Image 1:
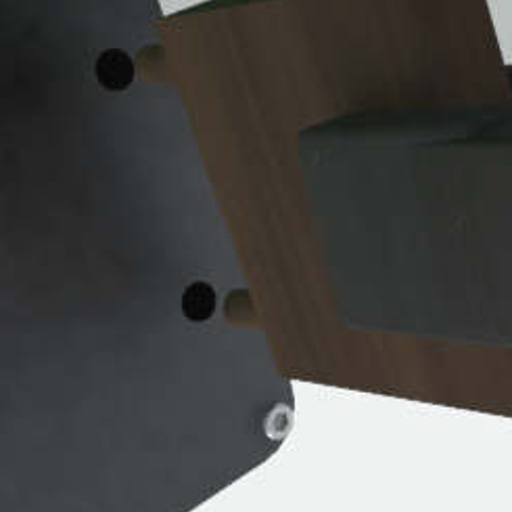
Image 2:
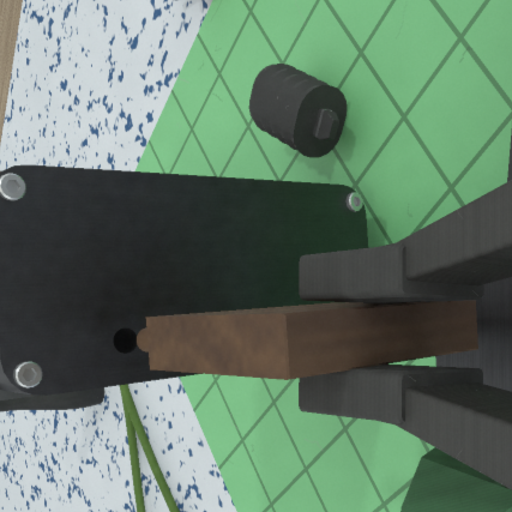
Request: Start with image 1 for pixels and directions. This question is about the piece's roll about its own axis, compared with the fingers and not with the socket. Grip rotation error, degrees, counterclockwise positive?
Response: +5°
